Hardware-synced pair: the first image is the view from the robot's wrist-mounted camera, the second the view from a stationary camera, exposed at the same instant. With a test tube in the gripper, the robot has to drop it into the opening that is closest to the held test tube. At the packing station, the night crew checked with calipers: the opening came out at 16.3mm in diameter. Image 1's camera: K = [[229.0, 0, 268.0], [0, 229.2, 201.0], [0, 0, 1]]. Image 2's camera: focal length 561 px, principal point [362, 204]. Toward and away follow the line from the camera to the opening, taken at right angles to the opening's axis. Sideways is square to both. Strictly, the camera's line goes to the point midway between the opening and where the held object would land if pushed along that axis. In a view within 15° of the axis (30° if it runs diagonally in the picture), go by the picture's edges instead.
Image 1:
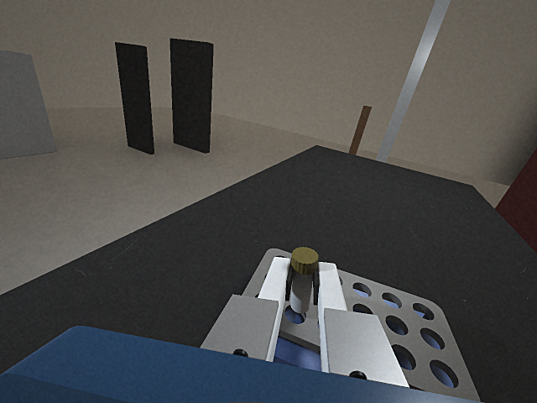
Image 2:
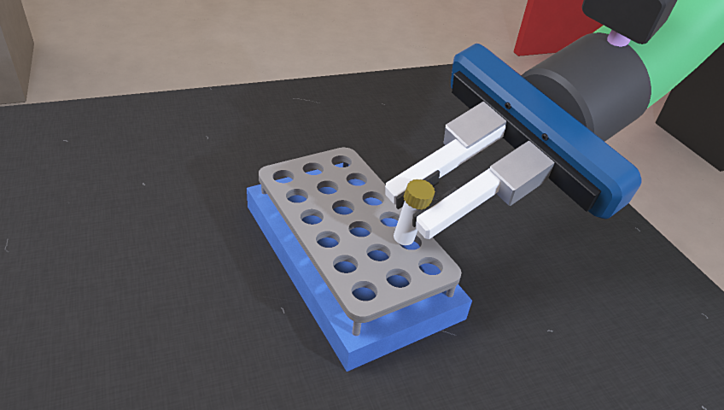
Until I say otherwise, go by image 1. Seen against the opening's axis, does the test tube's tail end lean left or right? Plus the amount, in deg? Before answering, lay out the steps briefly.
Bottom at [299, 306]
30 mm back along its center line: [303, 275]
If it were straight, that would be at [309, 277]
The difference has a component of 6.3 px left
At about 1.48 px/mm, that's 6.3 / 1.48 = 4.3 mm
Its tail end leans asin(4.3 / 30) = 8° that way, so its bottom points right
Answer: Left, 8 deg
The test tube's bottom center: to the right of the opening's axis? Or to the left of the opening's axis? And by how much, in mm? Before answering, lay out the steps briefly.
Bottom at [299, 306], opening at [295, 313]
Gap along the axis ≈ 3.8 mm
Pushed straight in, it lands at [298, 309]
Its miss has a component of 2.0 px right
Scale that way ≈ 1.38 px/mm
Offset = 2.0 / 1.38 = 1.4 mm
Answer: Right, 1.4 mm
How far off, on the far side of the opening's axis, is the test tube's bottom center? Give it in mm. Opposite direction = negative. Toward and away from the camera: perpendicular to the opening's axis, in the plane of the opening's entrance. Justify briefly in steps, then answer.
Image 1: bottom at [299, 306], opening at [295, 313]
Image 2: bottom at [403, 237], opening at [409, 241]
Let g be the gap along the axis, d the offset away from image 1's camera, and s the offset to the right in image 1
s ≈ 1.4 mm
In image 1 it looks 6.1 mm out along the axis: 0.64 g + 0.77 d = 6.1
In image 2 it looks 1.5 mm out along the axis: 0.73 g - 0.43 d + 0.53 s = 1.5
Solving: g = 3.8 mm, d = 4.7 mm
Answer: 4.7
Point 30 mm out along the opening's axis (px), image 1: [304, 285]
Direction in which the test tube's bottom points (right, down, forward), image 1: [-0.01, 0.90, 0.43]
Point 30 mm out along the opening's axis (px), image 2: [416, 208]
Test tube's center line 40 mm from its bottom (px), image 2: [417, 197]
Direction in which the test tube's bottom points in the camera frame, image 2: [-0.17, 0.67, 0.72]
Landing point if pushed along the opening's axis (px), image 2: [402, 242]
